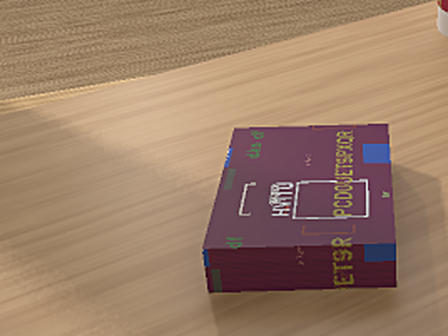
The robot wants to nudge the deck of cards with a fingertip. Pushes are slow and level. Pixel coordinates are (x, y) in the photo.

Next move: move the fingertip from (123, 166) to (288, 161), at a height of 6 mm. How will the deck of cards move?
It slides, and turns clockwise by about 25° (seen from above).
